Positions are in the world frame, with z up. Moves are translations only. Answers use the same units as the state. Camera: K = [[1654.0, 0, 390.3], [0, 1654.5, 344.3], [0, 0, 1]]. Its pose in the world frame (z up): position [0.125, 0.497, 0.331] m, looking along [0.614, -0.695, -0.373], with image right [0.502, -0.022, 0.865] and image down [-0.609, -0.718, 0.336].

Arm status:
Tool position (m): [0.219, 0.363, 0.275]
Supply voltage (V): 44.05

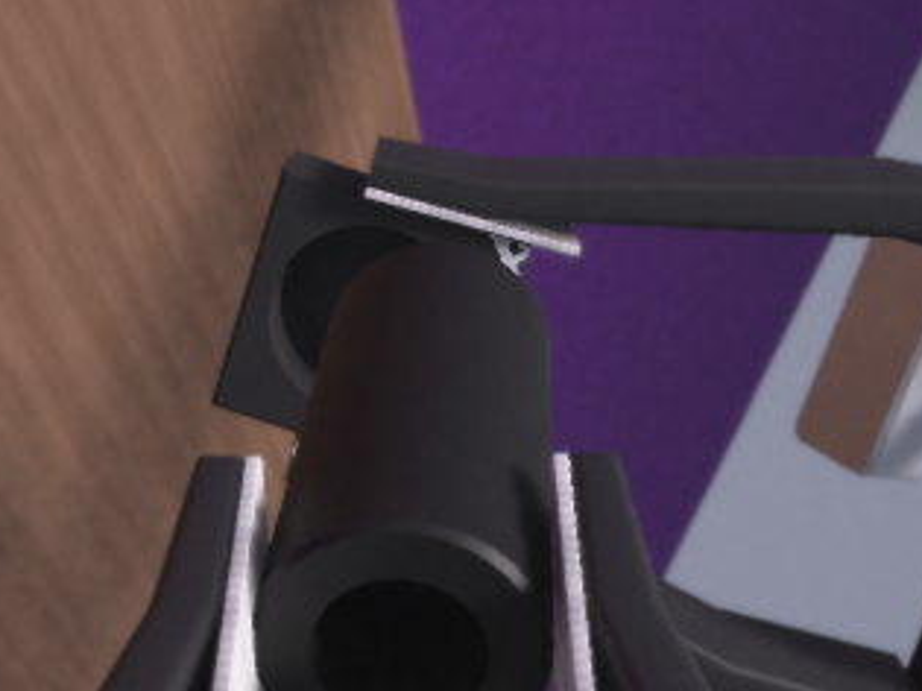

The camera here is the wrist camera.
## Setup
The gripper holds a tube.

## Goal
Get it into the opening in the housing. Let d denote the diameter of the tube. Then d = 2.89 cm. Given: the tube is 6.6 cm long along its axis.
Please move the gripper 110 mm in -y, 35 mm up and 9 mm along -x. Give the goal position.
[0.210, 0.253, 0.310]
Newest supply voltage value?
44.05 V
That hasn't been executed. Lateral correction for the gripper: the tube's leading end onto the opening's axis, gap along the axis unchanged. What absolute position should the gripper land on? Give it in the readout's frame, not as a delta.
[0.206, 0.350, 0.263]
